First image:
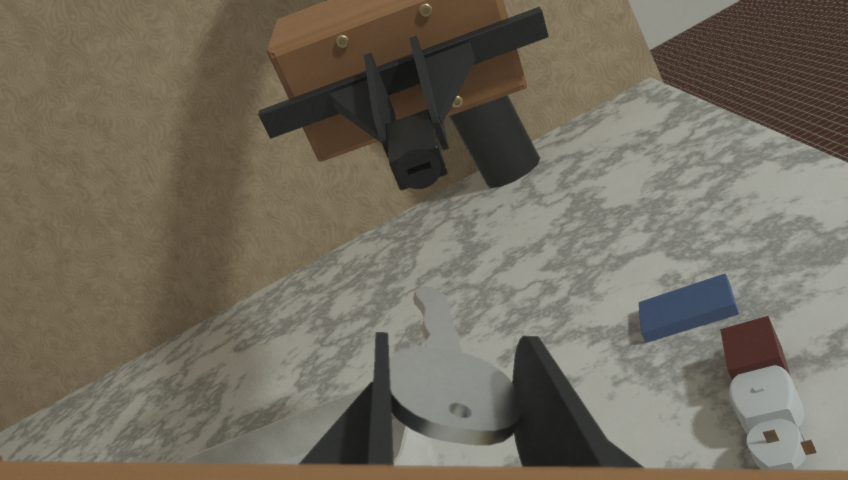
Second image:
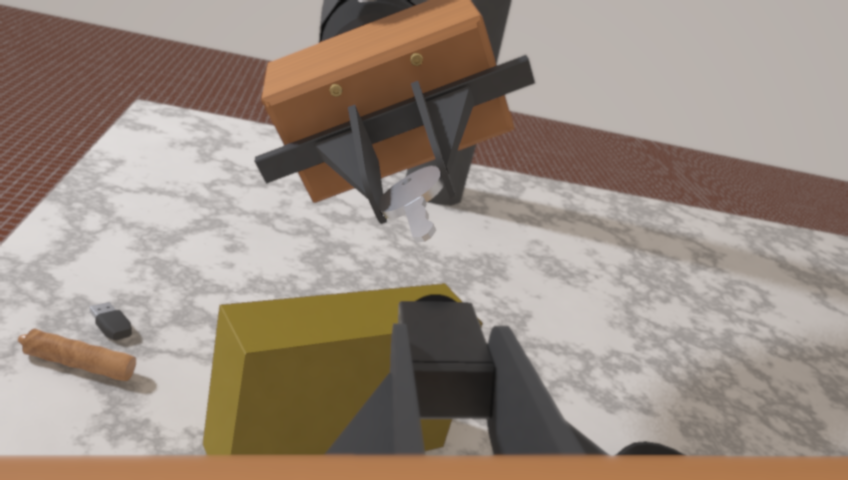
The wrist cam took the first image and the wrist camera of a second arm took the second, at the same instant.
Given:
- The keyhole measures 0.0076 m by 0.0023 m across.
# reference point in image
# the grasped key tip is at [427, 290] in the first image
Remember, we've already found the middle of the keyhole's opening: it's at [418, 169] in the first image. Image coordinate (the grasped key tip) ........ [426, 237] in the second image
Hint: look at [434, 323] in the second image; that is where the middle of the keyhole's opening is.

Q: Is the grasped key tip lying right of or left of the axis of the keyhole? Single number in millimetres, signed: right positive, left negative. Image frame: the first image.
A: -2.9
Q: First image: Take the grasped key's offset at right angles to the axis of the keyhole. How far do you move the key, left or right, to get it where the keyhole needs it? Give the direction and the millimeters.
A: 2.9 mm right
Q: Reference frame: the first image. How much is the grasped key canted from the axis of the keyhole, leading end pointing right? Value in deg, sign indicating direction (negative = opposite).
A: -2.3
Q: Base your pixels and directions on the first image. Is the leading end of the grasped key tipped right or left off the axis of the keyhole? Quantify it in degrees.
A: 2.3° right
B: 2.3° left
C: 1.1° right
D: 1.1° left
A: B
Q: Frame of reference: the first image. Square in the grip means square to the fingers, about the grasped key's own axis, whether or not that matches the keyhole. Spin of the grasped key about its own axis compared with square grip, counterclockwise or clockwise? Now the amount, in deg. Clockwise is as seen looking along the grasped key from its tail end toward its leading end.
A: Clockwise, 10.4°
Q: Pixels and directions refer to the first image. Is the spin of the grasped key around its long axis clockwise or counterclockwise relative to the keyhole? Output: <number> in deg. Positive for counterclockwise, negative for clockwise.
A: -33.7
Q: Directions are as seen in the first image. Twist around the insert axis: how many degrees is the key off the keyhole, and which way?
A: 33.7°, clockwise
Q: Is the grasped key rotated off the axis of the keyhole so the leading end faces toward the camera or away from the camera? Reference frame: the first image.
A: Away
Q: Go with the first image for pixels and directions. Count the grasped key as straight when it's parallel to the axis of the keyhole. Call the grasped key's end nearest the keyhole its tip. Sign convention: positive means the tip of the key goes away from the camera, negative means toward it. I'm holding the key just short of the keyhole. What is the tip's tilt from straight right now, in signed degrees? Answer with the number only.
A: 7.6
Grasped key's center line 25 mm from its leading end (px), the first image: [441, 349]
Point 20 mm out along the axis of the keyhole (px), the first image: [424, 200]
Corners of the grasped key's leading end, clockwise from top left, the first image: [423, 285], [433, 287], [431, 295], [421, 293]
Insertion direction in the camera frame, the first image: [-0.09, -0.53, 0.85]
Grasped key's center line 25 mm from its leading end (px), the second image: [416, 206]
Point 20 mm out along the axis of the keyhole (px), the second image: [427, 290]
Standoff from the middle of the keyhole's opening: 62.3 mm
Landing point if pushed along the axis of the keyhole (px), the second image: [448, 319]
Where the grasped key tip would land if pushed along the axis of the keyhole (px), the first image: [409, 169]
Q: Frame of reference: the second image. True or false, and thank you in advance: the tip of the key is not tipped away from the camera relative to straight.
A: False
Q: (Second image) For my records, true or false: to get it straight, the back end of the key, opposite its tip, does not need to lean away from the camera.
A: False
